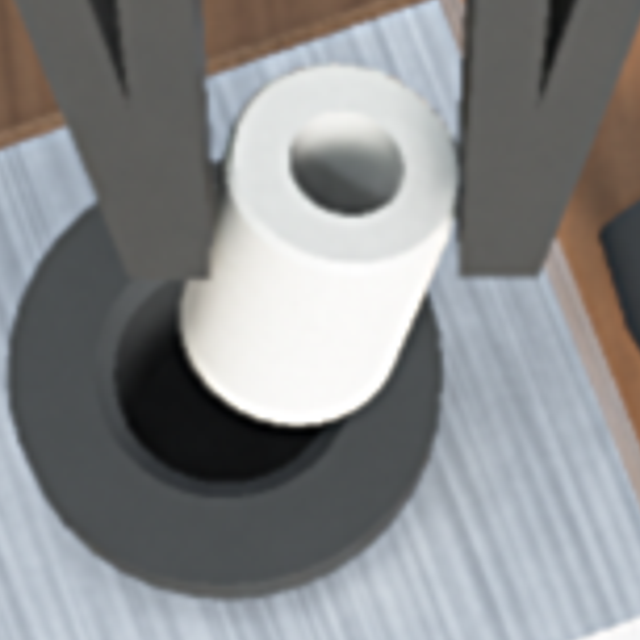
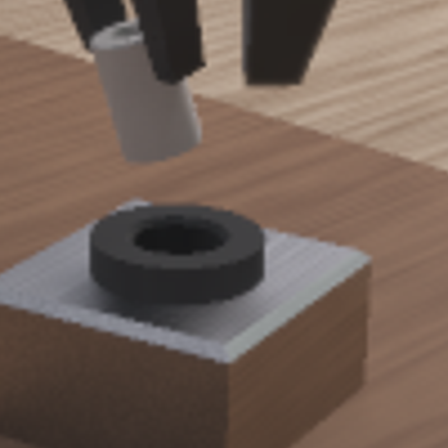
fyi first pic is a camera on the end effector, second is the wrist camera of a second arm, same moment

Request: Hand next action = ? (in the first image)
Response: Swing the gripped part's back end 10° to the left and 13° toward the bottom of the picture, pivoting on its tip. Move the gripped part 4.2 mm to the left. Then push it straight in.
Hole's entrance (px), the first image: (225, 369)
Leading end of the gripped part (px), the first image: (290, 322)
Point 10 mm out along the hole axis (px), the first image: (219, 333)
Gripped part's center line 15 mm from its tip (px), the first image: (333, 202)
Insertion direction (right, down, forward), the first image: [-0.06, 0.20, 0.98]
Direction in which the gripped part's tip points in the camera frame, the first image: [-0.22, 0.41, 0.88]
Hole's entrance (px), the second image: (177, 234)
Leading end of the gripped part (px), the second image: (162, 146)
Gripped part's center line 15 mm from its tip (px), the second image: (137, 57)
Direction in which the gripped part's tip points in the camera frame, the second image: [0.24, 0.90, 0.35]
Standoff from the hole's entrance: 13.3 mm
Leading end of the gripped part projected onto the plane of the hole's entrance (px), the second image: (161, 226)
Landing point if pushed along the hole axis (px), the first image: (293, 371)
